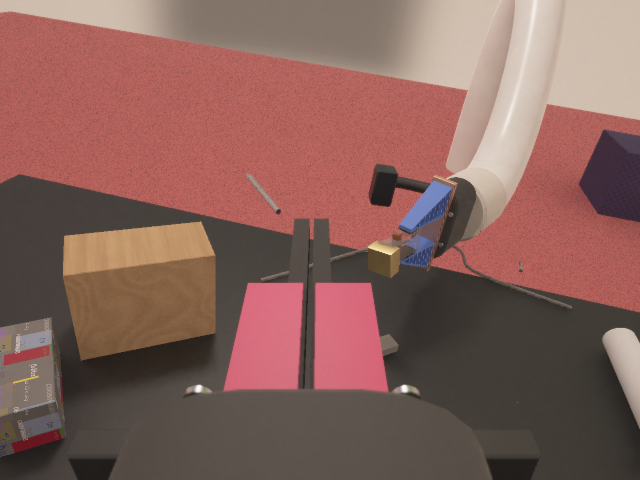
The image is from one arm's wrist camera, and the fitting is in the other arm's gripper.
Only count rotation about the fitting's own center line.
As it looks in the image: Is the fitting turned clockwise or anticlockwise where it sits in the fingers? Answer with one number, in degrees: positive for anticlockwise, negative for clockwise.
9

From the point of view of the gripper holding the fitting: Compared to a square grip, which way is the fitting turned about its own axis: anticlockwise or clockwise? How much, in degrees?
9° clockwise
